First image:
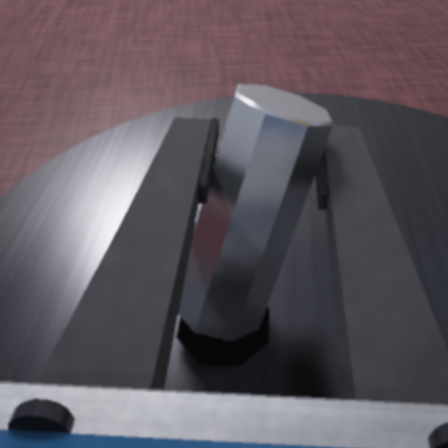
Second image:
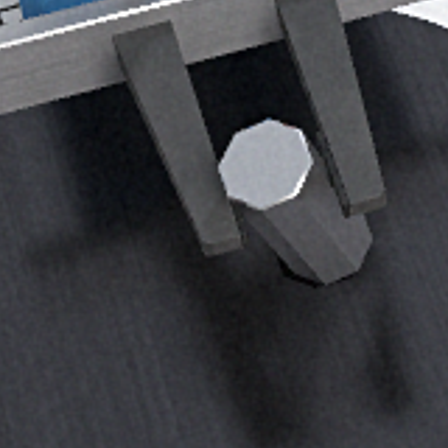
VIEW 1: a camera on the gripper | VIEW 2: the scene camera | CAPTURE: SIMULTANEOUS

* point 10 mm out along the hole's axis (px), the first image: [224, 289]
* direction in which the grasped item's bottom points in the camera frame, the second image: [0.20, 0.40, 0.89]
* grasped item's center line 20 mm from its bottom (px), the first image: [245, 219]
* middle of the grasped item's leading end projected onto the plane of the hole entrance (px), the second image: [330, 252]
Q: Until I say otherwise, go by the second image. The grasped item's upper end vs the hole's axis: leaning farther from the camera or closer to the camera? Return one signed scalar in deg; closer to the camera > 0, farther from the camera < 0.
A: 18
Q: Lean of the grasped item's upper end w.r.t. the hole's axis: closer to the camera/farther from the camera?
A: closer
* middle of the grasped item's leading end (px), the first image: [216, 307]
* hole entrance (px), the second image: [321, 250]
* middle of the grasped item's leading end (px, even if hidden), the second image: [329, 242]
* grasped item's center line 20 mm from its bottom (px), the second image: [300, 207]
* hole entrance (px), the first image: [224, 323]
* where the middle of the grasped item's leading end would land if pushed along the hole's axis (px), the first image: [216, 318]
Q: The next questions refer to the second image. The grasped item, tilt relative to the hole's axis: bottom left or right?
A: right
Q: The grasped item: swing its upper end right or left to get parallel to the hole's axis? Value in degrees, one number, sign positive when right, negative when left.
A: 12
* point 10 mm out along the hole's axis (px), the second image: [315, 218]
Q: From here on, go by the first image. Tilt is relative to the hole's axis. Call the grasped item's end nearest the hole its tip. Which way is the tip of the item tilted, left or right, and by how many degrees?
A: Left, 16 degrees
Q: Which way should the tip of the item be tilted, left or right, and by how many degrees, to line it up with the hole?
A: Right, 16 degrees
